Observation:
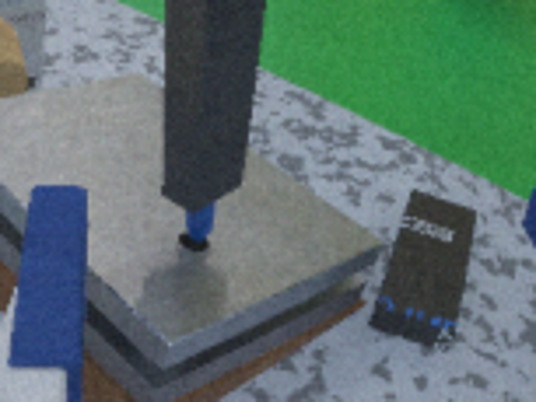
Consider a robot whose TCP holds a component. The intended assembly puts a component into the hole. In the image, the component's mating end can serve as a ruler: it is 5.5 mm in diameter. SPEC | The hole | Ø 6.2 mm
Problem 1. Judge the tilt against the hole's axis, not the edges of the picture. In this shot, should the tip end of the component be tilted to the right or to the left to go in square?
It should be tilted to the left.
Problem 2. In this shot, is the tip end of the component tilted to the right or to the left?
It's tilted to the right.
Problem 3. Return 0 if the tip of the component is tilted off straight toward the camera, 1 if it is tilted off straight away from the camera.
1
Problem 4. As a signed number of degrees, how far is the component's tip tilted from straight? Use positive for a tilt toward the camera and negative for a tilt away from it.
-5°
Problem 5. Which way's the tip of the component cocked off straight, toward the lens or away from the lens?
Away
